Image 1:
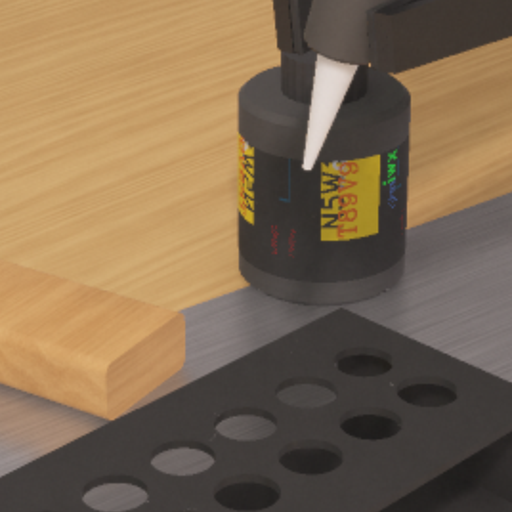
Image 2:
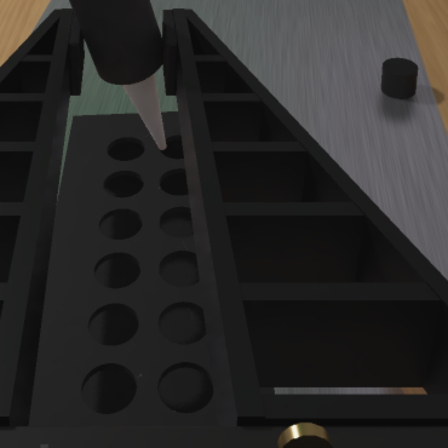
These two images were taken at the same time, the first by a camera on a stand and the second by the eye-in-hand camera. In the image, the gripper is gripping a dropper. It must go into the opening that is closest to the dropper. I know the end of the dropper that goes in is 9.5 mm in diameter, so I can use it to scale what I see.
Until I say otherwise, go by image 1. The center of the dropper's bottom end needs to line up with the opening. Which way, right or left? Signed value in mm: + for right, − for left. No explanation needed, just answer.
0.5

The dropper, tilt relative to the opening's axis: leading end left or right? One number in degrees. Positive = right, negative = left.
-14

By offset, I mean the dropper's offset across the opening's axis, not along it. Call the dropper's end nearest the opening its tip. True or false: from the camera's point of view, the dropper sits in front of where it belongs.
True

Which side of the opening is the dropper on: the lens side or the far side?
the lens side
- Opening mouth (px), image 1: x=306, y=391
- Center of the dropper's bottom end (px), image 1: x=307, y=168
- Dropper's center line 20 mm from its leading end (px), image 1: x=330, y=85
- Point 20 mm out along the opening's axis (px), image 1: x=307, y=316
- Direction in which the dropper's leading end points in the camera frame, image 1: [-0.24, 0.85, 0.47]
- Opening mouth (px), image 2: x=183, y=322
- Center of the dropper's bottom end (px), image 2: x=162, y=147
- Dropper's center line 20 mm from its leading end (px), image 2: x=142, y=89
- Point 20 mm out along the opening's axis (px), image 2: x=180, y=269
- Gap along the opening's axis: 58.7 mm
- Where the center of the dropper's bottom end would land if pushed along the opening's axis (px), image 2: x=175, y=313
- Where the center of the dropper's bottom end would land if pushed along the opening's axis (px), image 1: x=304, y=400

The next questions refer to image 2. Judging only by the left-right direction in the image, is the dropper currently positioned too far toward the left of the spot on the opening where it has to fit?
Yes

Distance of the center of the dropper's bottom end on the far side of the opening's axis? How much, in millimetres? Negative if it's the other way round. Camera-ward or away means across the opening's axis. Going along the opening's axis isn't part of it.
3.3

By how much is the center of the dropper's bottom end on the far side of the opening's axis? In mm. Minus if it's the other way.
3.3
